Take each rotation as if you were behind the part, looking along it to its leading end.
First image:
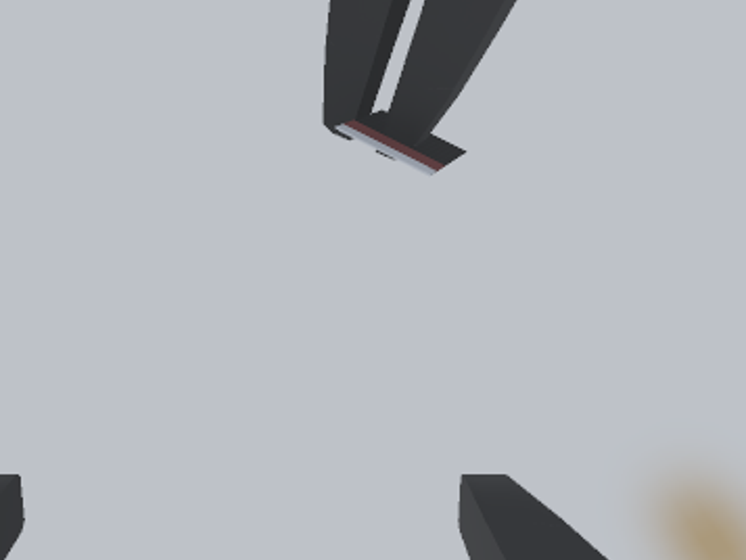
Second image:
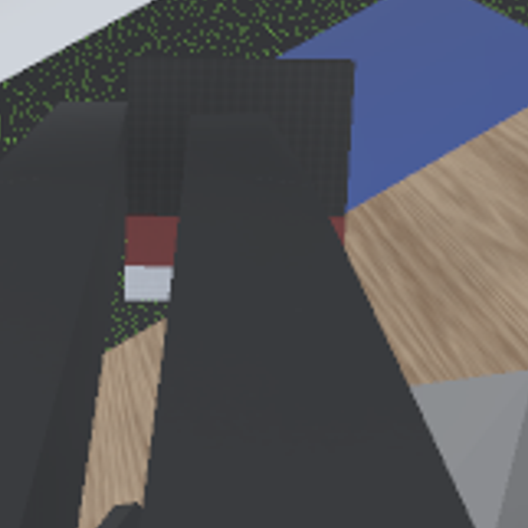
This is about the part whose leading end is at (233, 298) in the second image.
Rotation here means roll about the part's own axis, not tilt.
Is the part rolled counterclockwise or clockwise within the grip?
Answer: Counterclockwise

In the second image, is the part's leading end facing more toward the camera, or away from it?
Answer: Away
